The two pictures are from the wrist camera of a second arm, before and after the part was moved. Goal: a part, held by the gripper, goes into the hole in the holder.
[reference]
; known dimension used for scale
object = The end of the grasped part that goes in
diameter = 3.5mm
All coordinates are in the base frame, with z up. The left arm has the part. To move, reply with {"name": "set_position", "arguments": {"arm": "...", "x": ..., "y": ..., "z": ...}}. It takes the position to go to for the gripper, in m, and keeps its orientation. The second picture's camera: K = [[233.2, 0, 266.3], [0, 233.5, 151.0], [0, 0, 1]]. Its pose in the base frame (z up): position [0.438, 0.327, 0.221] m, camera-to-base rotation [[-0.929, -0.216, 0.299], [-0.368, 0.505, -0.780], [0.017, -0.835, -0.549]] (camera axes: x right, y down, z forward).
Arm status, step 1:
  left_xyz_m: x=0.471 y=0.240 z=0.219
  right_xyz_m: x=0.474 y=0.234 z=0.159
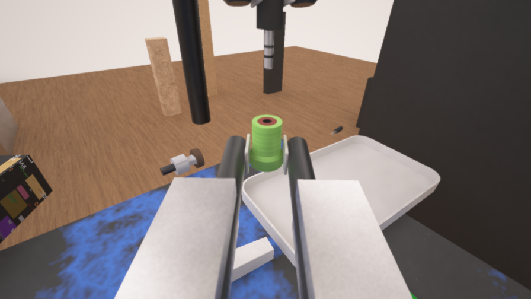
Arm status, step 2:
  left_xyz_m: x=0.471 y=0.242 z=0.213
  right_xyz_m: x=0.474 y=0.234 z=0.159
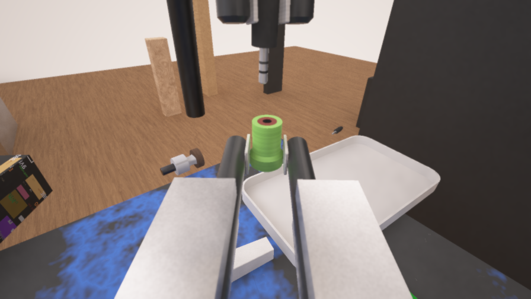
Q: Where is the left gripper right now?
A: x=0.471 y=0.242 z=0.213
